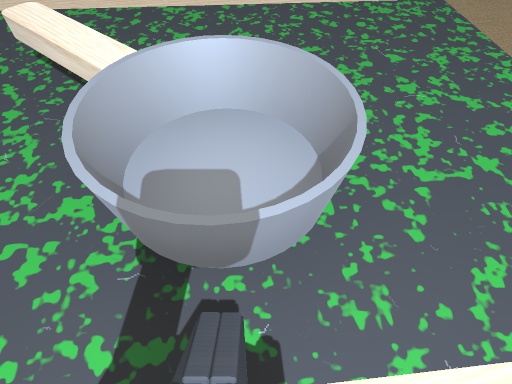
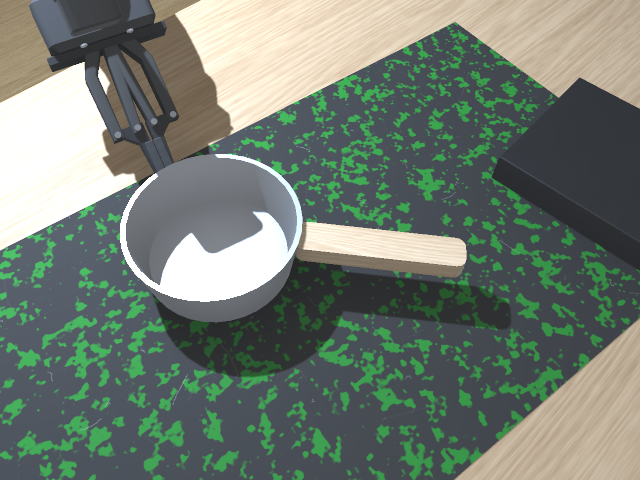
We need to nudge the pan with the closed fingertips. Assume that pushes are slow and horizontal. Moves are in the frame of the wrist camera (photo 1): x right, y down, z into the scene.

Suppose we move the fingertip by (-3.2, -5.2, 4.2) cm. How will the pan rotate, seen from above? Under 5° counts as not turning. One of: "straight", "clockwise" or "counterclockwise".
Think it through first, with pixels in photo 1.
The push goes from (221, 332) to (160, 177).
In photo 1, it goes mostly up.
The center of mass is at (208, 142). Projected to the push's height, it's at (209, 151).
The push's line passes left of the center of mass.
Pushing up, left of the center of mass, turns it clockwise.
Answer: clockwise

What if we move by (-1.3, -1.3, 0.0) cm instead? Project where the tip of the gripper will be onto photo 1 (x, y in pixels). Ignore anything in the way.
(182, 292)

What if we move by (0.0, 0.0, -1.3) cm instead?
(216, 352)

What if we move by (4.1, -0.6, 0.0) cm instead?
(346, 312)
